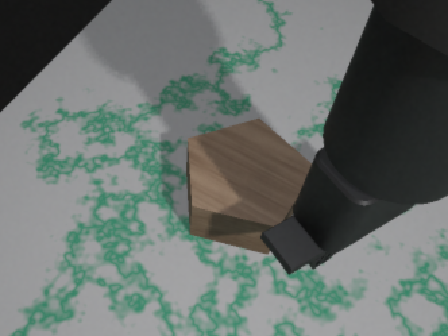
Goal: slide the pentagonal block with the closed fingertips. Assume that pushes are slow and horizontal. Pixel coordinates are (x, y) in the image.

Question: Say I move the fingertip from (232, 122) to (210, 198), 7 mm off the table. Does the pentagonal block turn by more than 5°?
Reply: Yes.
